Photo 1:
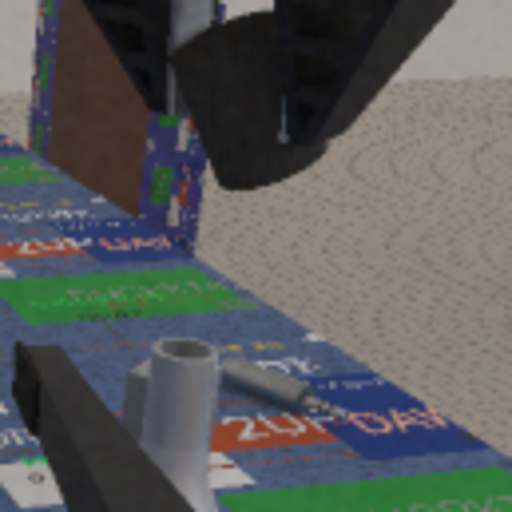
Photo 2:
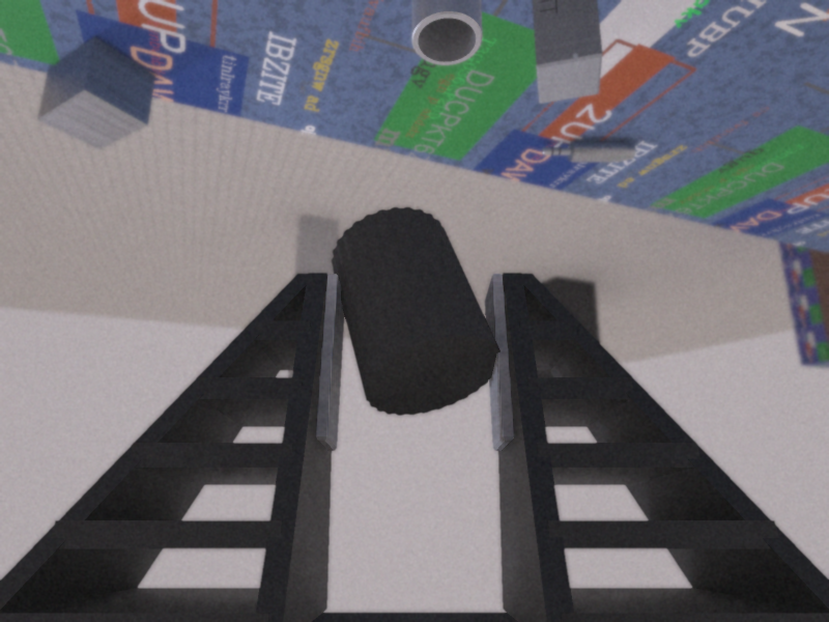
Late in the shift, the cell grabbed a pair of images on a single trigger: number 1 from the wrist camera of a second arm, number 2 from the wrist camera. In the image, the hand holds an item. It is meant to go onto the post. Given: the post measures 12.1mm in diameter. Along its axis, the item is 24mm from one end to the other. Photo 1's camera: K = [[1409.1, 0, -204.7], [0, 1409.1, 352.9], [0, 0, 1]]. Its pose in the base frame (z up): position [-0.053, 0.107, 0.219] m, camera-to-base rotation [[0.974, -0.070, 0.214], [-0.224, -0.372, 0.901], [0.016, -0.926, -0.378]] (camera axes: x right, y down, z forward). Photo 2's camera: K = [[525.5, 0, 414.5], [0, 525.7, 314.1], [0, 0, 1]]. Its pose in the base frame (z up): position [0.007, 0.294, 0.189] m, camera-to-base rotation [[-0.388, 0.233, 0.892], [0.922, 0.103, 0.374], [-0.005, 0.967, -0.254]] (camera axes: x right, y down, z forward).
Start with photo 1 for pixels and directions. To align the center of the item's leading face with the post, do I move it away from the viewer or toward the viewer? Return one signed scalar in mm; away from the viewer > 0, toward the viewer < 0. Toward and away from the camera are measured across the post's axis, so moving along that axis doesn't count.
1
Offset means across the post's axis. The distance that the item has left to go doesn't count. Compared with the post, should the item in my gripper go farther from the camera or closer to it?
It should go farther from the camera.
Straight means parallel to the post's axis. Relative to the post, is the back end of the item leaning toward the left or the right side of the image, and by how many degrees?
Toward the left side, 26 degrees
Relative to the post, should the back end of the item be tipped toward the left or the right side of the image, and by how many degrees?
Toward the right side, 26 degrees
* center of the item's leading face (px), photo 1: (272, 163)
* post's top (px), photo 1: (185, 349)
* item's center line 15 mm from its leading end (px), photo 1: (242, 86)
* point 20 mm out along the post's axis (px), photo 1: (198, 247)
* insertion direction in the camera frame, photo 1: [-0.02, 0.93, 0.38]
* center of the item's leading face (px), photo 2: (390, 253)
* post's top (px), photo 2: (446, 41)
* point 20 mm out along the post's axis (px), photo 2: (448, 144)
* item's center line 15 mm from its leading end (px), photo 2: (415, 325)
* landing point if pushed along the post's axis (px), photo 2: (393, 62)
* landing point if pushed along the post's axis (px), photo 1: (243, 359)
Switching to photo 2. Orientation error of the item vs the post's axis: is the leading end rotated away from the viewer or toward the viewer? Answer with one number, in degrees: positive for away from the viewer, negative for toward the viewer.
22
